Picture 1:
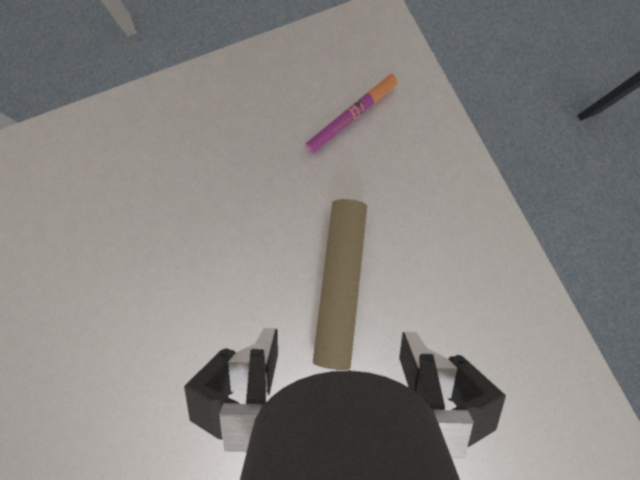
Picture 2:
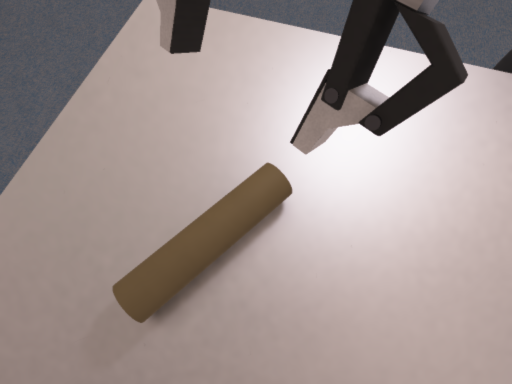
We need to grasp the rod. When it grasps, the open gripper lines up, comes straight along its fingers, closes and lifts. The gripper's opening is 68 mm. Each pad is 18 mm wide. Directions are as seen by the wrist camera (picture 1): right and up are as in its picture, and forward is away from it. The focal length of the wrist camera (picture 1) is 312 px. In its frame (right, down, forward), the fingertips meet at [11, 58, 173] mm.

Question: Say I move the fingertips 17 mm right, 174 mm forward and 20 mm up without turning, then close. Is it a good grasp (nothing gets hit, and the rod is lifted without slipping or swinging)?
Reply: Yes

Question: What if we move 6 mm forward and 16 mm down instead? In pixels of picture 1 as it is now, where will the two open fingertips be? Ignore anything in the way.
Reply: [279, 366] and [397, 369]

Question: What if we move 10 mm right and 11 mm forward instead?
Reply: [297, 335] and [412, 338]
